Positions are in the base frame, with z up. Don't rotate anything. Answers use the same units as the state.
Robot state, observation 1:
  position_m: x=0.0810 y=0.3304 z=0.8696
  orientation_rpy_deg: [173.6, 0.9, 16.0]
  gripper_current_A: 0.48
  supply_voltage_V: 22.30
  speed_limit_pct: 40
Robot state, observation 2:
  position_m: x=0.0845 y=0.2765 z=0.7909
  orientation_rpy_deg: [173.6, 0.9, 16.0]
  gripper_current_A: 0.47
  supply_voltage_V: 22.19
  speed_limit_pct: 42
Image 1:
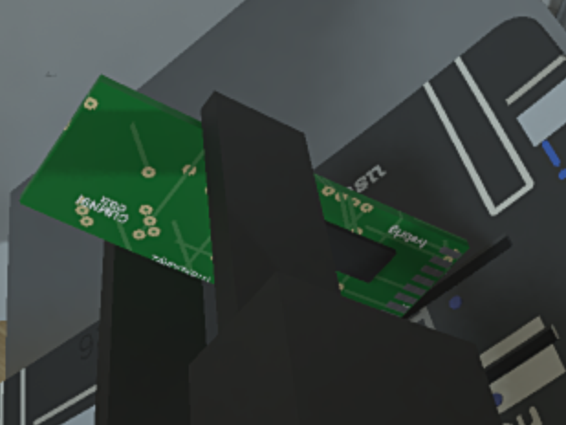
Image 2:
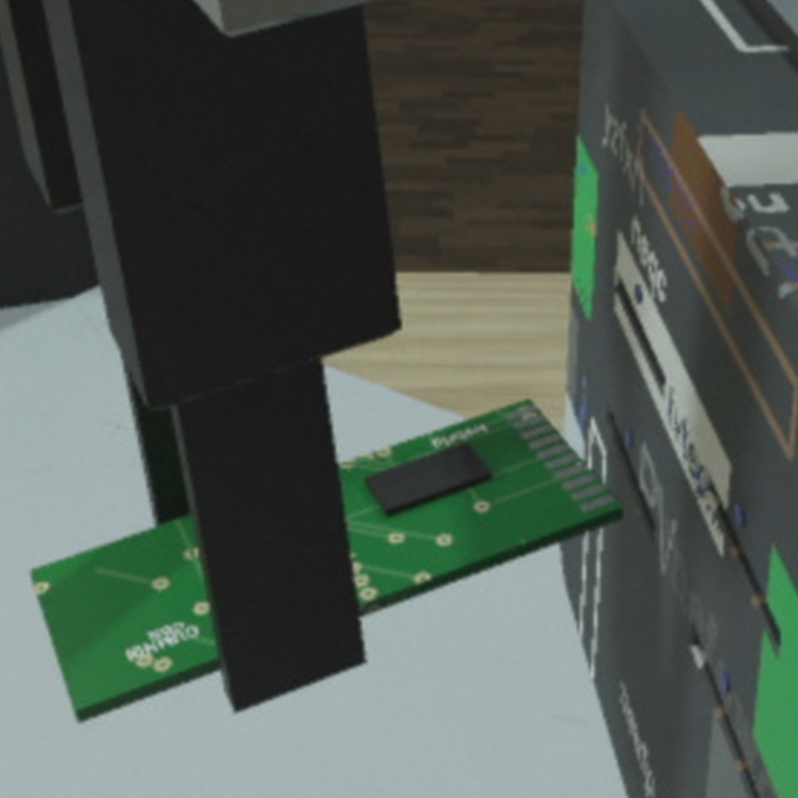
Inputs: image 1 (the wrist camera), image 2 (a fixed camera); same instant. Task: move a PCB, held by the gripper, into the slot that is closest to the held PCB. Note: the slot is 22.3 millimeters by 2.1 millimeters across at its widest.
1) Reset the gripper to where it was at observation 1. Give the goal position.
x=0.0810 y=0.3304 z=0.8696

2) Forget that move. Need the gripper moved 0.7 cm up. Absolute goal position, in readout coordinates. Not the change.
x=0.0845 y=0.2765 z=0.7979
